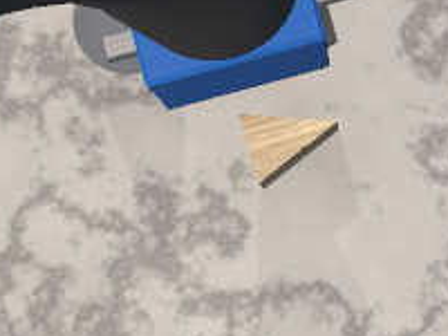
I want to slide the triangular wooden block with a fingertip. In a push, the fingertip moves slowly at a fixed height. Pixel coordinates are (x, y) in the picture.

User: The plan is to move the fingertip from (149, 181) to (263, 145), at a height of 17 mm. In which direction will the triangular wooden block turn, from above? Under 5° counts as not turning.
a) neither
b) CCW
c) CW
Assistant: a

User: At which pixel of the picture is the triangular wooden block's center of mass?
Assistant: (280, 143)

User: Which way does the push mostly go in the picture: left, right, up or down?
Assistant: right
